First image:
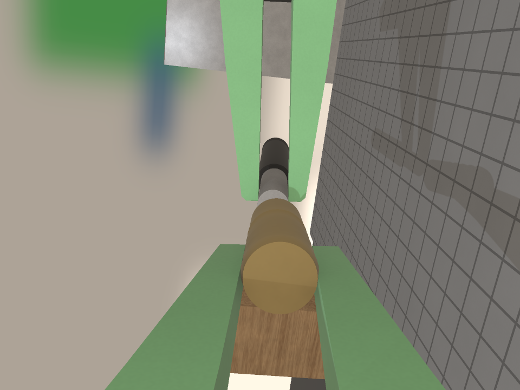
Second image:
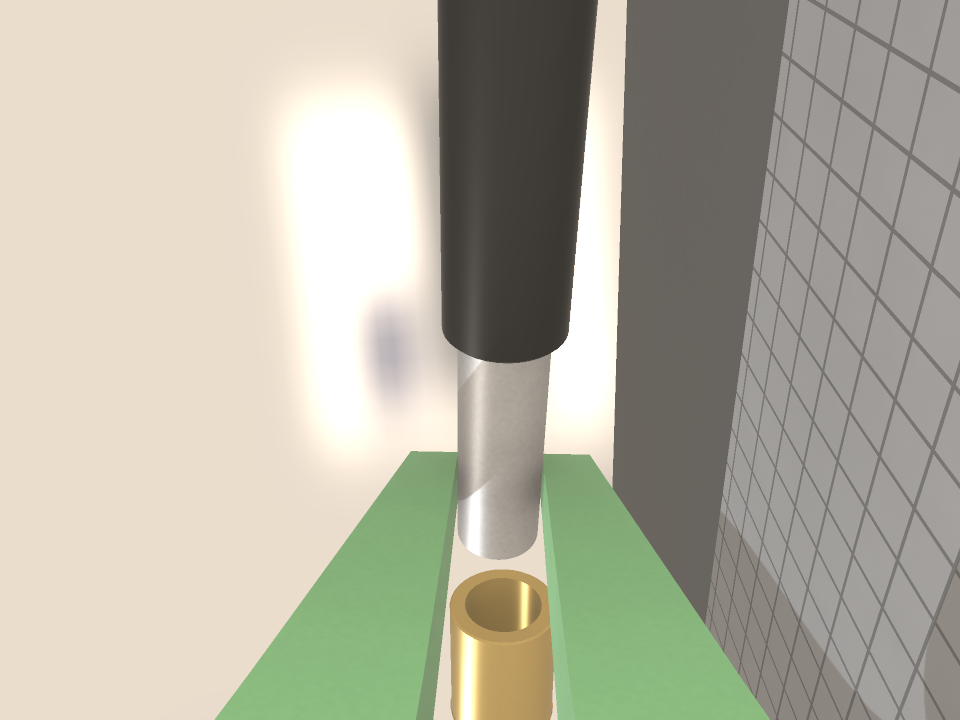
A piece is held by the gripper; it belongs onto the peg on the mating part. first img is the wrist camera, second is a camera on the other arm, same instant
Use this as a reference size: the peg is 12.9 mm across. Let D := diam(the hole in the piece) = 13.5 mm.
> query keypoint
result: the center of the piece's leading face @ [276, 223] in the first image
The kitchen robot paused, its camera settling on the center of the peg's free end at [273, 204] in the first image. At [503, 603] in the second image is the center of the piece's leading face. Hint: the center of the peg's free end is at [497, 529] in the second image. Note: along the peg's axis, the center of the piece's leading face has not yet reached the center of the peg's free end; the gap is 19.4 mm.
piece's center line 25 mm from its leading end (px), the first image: [277, 239]
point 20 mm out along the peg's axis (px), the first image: [272, 221]
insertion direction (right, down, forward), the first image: [0.04, -0.28, 0.96]
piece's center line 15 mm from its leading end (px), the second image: [502, 666]
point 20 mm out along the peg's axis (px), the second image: [494, 610]
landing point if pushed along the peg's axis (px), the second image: [506, 525]
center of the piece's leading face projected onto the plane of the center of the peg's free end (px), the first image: [276, 207]

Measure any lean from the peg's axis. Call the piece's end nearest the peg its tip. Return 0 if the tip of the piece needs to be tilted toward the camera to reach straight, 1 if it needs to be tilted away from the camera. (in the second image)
0

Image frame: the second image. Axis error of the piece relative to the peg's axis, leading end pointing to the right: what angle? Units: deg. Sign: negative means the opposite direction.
-1

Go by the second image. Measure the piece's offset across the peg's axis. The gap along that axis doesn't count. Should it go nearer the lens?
Yes

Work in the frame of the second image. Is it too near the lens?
No

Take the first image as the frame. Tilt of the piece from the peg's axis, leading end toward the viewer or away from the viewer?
away

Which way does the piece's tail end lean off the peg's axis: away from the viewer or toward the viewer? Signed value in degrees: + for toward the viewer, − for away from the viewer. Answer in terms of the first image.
8
